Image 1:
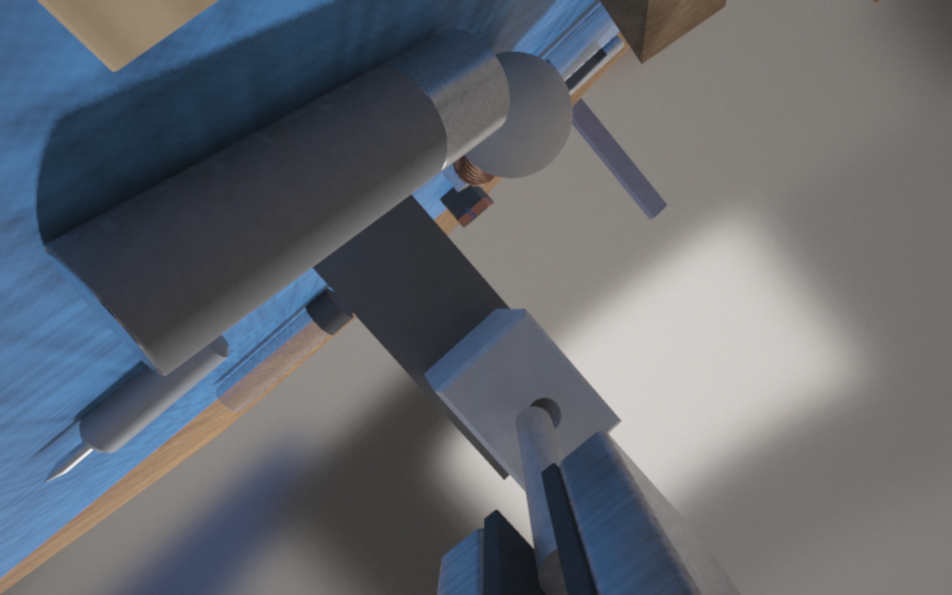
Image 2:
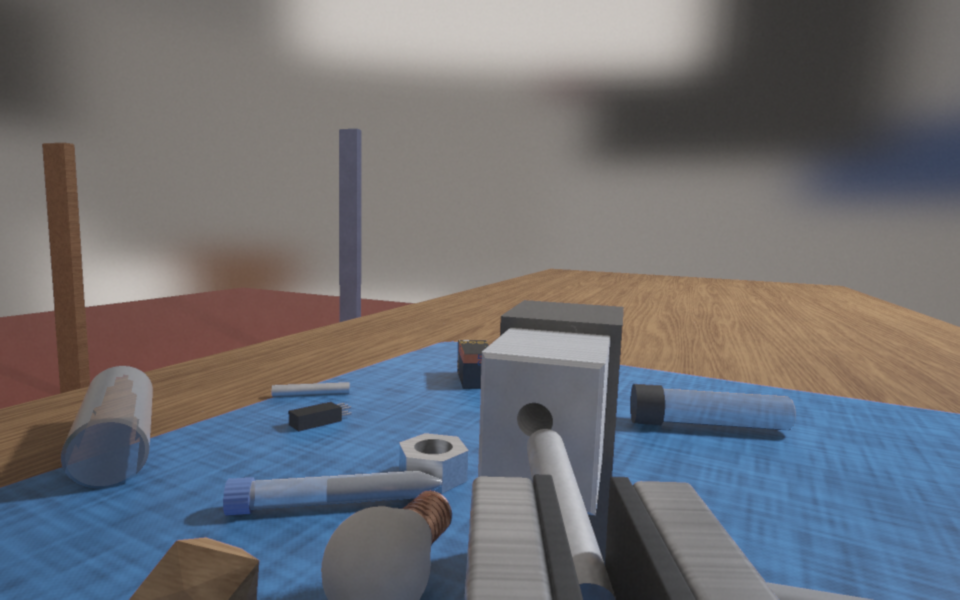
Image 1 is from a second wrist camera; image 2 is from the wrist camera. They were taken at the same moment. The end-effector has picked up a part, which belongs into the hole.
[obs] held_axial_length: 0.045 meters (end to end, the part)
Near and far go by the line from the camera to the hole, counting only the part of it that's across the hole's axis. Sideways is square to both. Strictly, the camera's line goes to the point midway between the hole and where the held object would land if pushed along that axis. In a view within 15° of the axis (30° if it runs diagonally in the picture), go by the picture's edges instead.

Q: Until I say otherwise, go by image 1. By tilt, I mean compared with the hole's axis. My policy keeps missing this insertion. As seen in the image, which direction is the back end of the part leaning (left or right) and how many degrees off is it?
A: Left, 11 degrees

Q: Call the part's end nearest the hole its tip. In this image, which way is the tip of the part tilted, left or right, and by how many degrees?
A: Right, 11 degrees

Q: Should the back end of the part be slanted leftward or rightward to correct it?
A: It should be slanted rightward.

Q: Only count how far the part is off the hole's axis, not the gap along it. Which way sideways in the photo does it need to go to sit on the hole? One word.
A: right

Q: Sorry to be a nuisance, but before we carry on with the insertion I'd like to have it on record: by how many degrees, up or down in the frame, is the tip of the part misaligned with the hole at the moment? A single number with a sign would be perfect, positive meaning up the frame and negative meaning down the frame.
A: +9°

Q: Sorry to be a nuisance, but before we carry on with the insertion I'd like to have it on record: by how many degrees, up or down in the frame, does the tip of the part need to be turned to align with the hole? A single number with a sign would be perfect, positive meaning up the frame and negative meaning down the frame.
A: -9°

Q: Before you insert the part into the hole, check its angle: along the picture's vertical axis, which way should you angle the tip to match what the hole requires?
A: Down
